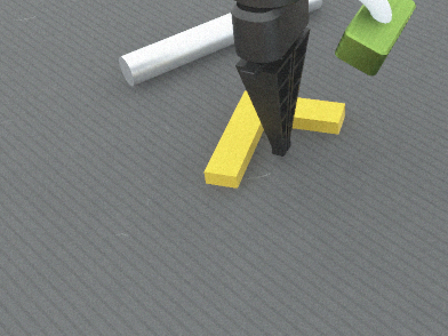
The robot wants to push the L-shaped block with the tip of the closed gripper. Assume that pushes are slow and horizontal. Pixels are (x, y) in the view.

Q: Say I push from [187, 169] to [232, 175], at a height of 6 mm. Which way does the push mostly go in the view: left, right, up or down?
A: right

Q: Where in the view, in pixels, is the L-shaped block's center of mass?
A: [265, 128]

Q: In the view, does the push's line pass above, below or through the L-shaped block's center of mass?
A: Below it

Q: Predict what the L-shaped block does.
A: It slides, and turns counterclockwise by about 20° (seen from above).
